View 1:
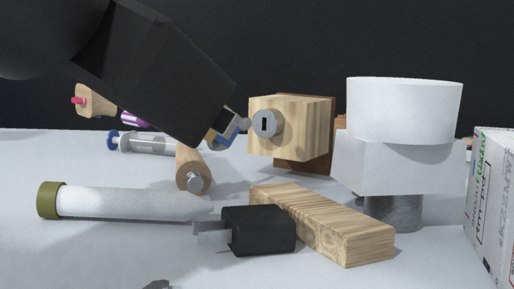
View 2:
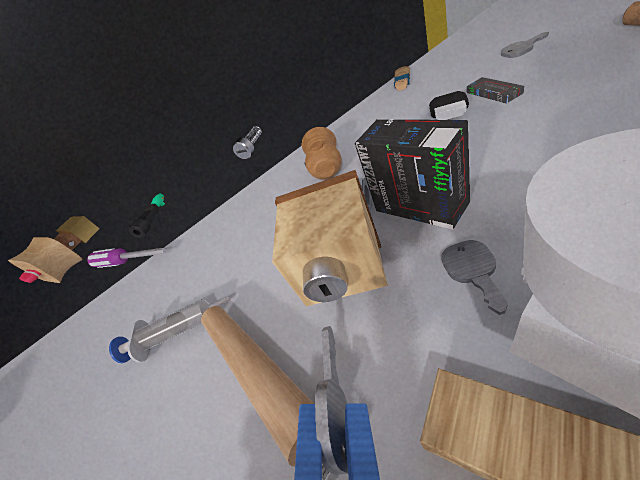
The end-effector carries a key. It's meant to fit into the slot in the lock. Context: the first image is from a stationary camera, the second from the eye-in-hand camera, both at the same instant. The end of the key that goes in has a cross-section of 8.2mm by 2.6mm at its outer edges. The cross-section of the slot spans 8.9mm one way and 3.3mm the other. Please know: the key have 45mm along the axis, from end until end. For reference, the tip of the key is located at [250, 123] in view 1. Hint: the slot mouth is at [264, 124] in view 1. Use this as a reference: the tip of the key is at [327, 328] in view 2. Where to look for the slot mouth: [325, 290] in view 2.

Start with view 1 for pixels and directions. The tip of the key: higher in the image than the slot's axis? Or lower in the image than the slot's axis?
Higher
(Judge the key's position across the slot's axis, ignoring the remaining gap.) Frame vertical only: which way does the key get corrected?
Toward the bottom
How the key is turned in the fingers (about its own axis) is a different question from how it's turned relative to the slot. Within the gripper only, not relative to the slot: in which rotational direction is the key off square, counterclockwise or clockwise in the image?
Counterclockwise
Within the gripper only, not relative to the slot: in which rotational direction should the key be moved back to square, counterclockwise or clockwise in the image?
Clockwise
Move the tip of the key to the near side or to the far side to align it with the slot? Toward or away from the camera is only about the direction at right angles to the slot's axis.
Far side
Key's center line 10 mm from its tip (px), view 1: [241, 125]
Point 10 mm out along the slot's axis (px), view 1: [256, 125]
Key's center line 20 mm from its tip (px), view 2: [331, 381]
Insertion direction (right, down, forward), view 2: [-0.05, -0.70, 0.71]
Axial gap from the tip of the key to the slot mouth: 19.8 mm
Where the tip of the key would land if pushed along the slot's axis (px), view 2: [324, 286]
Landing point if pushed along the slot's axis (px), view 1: [265, 120]
